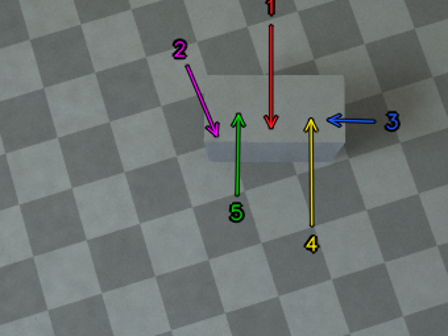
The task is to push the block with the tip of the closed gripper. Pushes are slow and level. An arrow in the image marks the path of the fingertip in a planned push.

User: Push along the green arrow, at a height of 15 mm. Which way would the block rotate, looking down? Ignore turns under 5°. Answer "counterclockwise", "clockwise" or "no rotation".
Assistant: clockwise
